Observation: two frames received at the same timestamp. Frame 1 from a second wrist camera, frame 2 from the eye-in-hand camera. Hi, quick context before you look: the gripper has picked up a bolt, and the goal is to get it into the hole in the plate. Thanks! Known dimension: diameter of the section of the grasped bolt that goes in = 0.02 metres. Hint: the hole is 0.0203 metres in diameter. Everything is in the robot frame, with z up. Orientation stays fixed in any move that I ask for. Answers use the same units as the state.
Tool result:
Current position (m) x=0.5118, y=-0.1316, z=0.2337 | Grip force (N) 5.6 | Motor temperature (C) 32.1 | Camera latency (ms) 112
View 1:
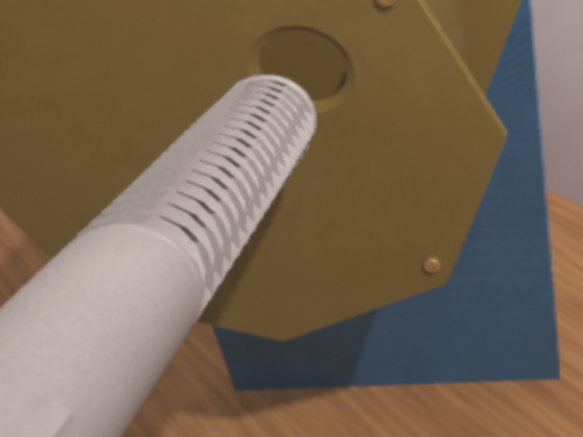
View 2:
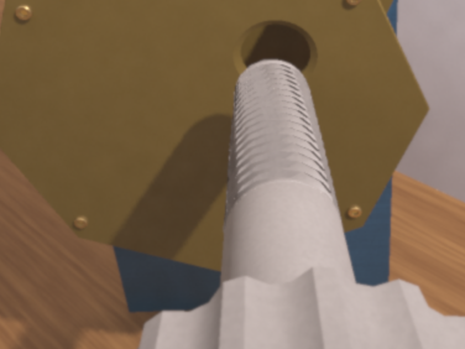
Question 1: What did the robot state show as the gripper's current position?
x=0.5118, y=-0.1316, z=0.2337
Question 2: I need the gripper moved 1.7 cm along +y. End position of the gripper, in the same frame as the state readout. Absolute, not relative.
x=0.5118, y=-0.1146, z=0.2337
